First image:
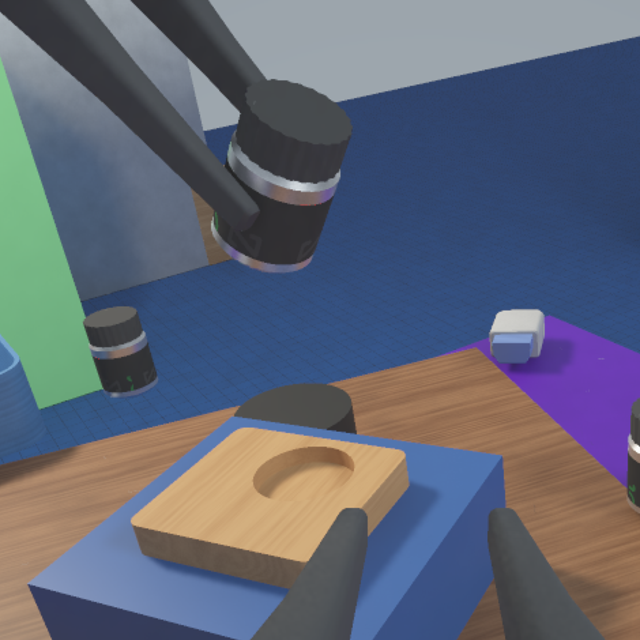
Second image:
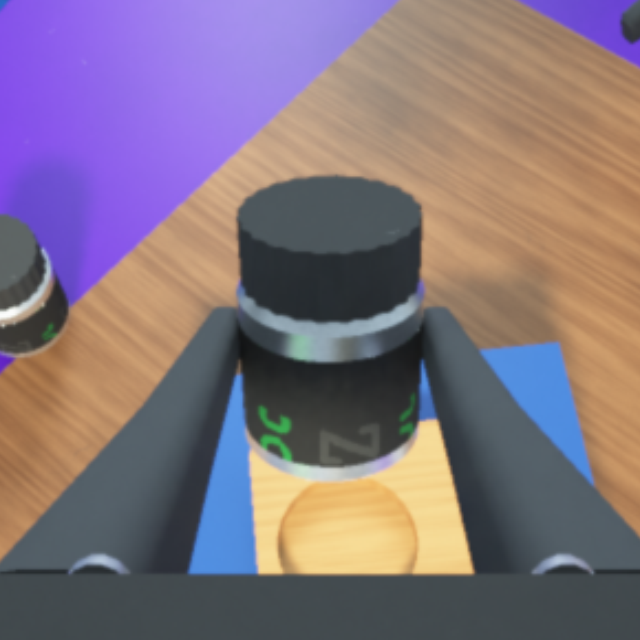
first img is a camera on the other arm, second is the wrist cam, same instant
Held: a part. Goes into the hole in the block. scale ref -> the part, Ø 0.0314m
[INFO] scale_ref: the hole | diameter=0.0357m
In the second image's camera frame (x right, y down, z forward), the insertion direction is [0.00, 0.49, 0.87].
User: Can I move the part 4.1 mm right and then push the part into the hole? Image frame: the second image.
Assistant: Not yet. Swing the part's rear end 31.3° down in the image, pivoting on its leading end. Then make that move, and slide it straight in.
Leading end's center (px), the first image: (262, 243)
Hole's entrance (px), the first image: (303, 472)
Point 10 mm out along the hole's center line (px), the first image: (298, 448)
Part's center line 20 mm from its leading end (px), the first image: (277, 187)
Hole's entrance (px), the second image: (347, 542)
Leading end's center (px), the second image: (331, 432)
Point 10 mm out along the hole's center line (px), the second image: (348, 531)
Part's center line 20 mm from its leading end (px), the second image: (331, 339)
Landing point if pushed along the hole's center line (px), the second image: (331, 548)
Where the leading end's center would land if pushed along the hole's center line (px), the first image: (307, 466)
